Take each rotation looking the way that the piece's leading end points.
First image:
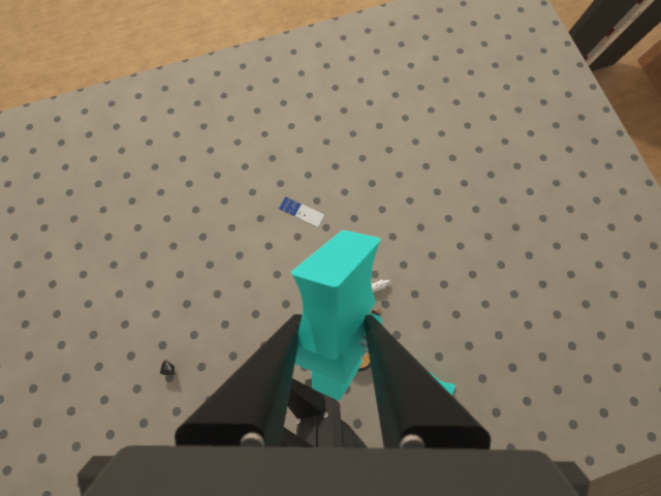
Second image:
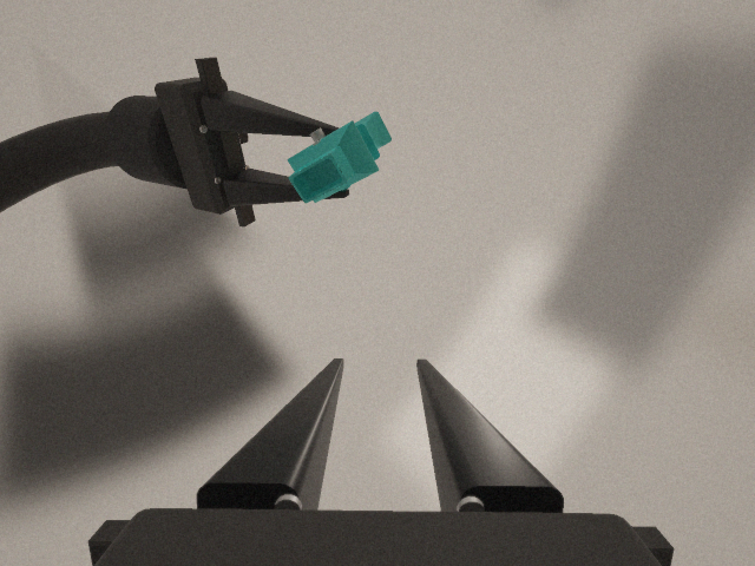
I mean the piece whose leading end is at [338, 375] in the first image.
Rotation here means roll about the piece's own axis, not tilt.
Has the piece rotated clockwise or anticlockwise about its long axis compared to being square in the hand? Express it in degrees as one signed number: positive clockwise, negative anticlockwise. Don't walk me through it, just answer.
27.5
